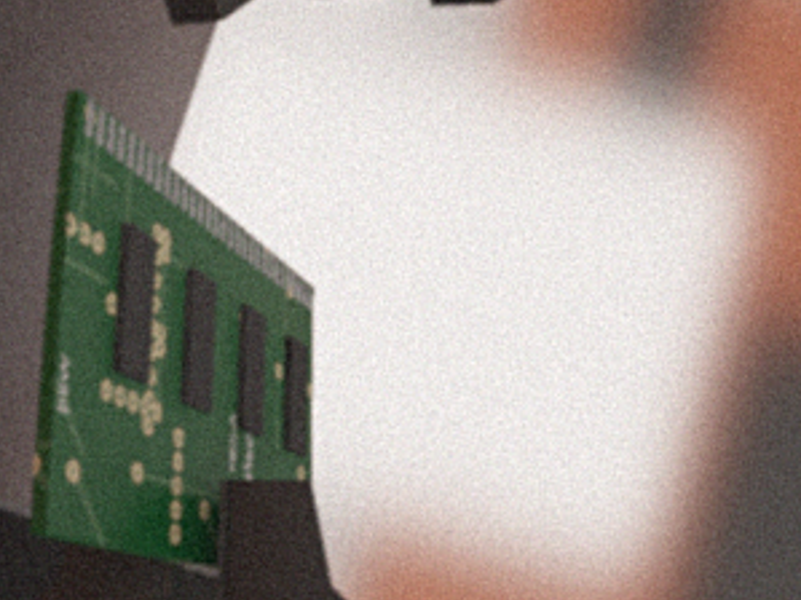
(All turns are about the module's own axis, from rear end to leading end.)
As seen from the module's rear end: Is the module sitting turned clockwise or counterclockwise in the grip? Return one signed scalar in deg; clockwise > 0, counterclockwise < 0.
-20
